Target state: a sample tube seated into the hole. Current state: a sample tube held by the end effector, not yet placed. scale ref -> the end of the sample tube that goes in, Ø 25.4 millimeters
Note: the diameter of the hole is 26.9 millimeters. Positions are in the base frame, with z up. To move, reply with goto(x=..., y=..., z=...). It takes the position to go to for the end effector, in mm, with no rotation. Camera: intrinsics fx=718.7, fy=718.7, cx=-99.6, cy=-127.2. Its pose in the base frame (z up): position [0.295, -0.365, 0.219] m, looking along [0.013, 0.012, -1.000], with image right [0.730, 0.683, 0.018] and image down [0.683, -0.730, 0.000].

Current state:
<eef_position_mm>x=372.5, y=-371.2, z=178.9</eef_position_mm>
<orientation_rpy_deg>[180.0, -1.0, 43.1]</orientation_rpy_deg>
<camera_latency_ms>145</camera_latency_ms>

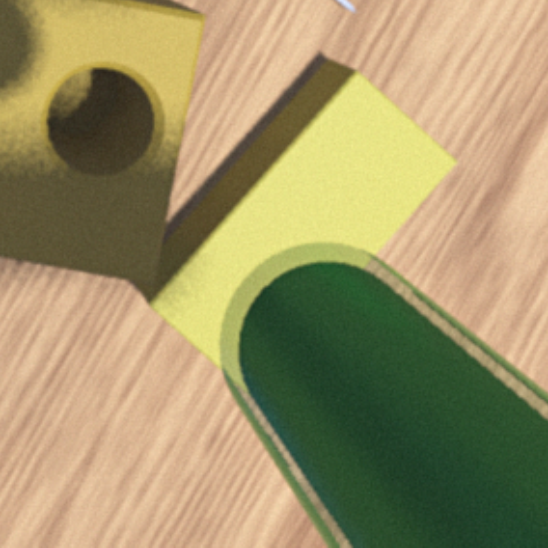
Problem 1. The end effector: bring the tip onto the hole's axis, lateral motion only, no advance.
goto(x=375.0, y=-374.4, z=178.9)
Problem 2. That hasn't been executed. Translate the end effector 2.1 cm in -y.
goto(x=372.5, y=-392.2, z=178.9)
